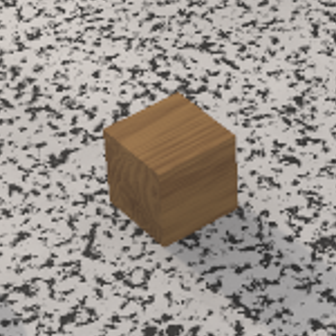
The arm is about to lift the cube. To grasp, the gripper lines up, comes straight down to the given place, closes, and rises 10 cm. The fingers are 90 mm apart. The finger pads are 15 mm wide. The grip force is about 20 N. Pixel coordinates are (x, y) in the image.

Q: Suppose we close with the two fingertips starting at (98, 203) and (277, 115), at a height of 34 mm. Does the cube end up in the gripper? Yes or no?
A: Yes
